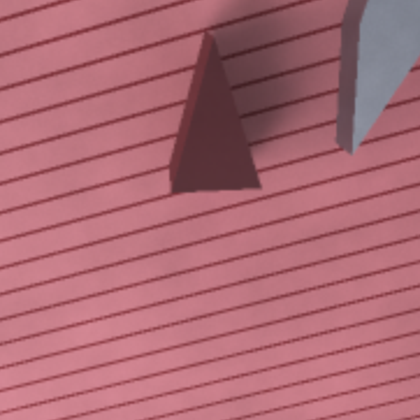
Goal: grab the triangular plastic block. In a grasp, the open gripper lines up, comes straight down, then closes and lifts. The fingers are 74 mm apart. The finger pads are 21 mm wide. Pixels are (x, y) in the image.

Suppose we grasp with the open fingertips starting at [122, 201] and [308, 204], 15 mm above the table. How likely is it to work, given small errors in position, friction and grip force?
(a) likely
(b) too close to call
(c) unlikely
c
